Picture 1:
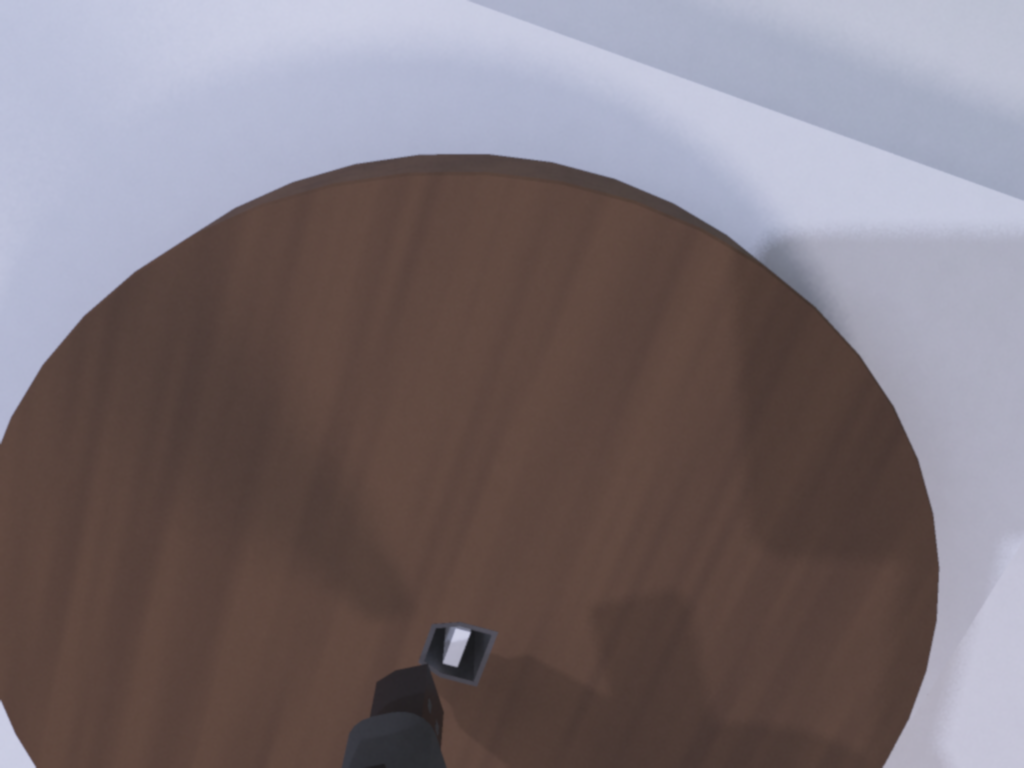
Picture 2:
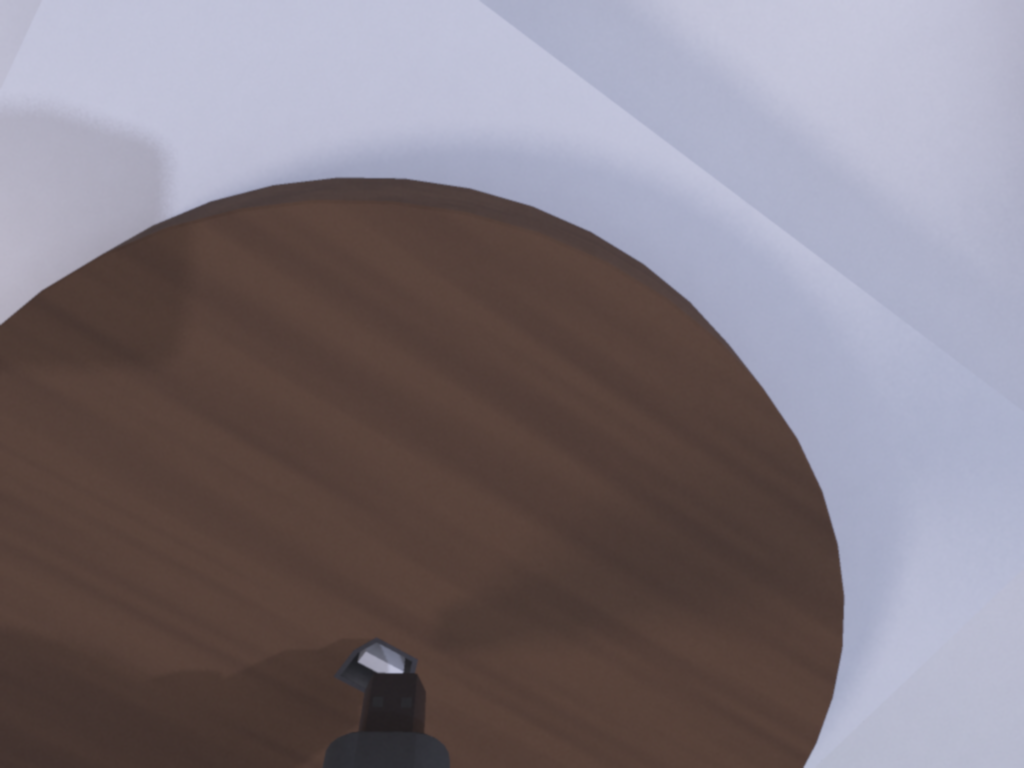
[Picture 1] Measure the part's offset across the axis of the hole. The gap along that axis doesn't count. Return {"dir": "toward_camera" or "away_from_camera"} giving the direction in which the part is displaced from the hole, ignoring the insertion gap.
{"dir": "toward_camera"}

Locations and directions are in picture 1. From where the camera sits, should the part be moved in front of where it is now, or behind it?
behind

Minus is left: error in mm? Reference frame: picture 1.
-5.9 mm

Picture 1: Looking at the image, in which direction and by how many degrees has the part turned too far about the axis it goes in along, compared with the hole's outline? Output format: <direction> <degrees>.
counterclockwise 32

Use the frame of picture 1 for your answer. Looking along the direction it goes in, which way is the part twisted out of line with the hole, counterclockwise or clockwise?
It's twisted 32° counterclockwise out of line.

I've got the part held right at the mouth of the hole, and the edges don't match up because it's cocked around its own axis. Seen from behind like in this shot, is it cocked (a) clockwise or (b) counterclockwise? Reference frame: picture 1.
b
